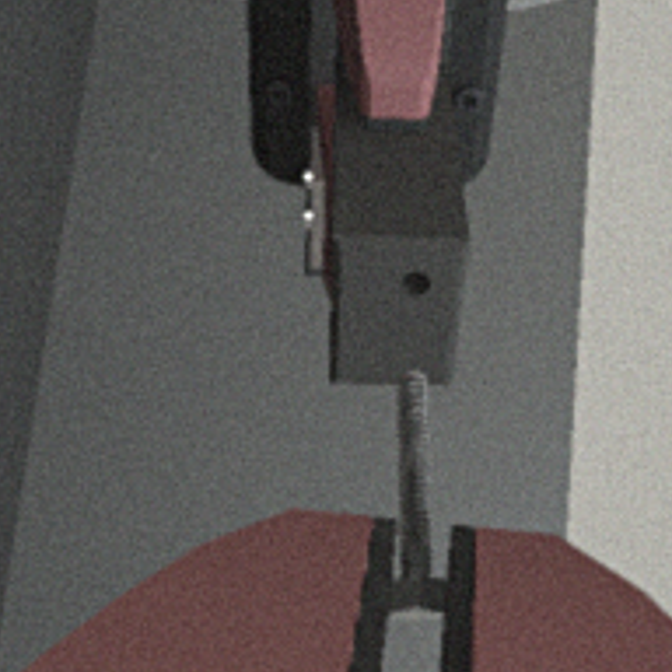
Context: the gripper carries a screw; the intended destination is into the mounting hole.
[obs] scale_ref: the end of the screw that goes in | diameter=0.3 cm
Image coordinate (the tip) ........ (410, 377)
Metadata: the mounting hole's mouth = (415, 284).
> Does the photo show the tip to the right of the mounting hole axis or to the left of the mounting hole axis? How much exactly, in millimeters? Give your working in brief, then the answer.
Tip at (410, 377), mounting hole at (415, 284)
Gap along the axis ≈ 18.5 mm
Pushed straight in, it lands at (403, 254)
Its miss has a component of 10.9 px left
Scale that way ≈ 9.54 px/mm
Offset = 10.9 / 9.54 = 1.1 mm
So: Left, 1.1 mm
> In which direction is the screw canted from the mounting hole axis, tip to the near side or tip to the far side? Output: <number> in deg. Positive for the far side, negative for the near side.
-27
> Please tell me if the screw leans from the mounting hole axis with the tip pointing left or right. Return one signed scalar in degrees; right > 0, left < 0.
2
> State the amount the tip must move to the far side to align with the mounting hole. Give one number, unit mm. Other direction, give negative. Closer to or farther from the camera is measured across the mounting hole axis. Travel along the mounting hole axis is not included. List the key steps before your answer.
Tip at (410, 377), mounting hole at (415, 284)
Gap along the axis ≈ 18.5 mm
Pushed straight in, it lands at (403, 254)
Its miss has a component of 29.8 px to the near side
Scale that way ≈ 7.5 px/mm
Offset = 29.8 / 7.5 = 4.0 mm
So: 4.0
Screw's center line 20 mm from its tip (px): (416, 598)
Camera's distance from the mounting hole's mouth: 12.4 cm
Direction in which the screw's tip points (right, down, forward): [-0.03, -0.92, 0.38]
